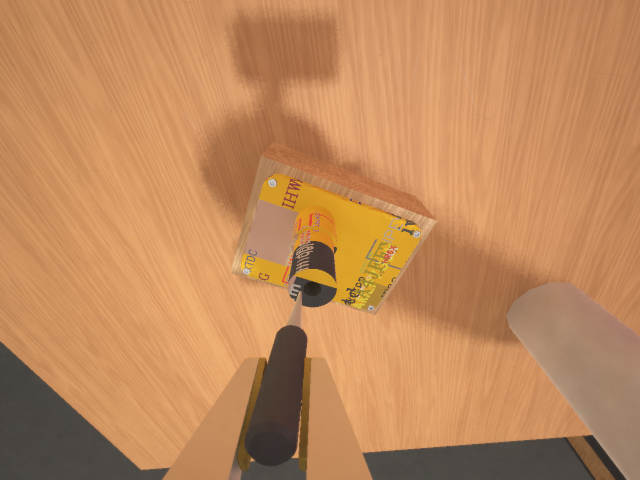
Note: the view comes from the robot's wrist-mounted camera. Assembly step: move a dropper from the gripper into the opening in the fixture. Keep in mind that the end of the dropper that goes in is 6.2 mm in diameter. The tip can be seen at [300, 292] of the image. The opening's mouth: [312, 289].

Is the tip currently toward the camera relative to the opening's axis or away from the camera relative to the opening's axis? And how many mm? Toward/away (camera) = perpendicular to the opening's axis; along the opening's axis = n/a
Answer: 0.8 mm away
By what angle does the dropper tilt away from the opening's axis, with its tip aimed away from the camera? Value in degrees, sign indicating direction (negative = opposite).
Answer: 17
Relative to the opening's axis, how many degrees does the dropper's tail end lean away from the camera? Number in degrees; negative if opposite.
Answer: -17
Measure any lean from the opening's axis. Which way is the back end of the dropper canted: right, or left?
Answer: It's canted left.
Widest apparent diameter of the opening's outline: 18 px
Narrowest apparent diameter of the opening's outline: 14 px
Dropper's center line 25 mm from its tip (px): [294, 321]
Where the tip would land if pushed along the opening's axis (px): [301, 289]
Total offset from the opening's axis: 5.0 mm
